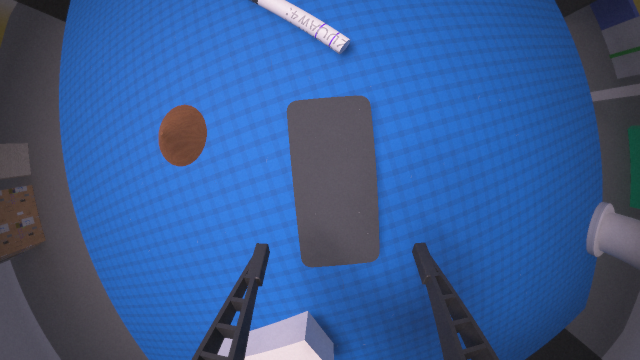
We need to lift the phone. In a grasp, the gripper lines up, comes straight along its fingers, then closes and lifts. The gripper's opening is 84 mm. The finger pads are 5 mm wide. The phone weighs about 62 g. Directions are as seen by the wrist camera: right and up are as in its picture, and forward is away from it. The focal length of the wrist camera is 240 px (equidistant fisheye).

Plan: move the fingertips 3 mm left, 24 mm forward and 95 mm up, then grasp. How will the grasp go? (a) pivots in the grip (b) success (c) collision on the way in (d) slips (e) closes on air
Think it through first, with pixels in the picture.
Open fingertips: (273, 99) and (395, 100)
Their height above the table: 36 mm
Way in: clear.
Between the pads: nothing. They close 63 mm to the side of it.
Answer: e

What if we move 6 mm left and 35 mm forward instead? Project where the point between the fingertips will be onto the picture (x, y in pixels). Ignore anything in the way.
(329, 235)

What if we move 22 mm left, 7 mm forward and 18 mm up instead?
(303, 216)

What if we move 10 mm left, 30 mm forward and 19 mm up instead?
(324, 209)

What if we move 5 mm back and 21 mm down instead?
(342, 286)

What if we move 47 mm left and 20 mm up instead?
(260, 213)

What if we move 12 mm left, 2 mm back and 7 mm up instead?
(320, 239)
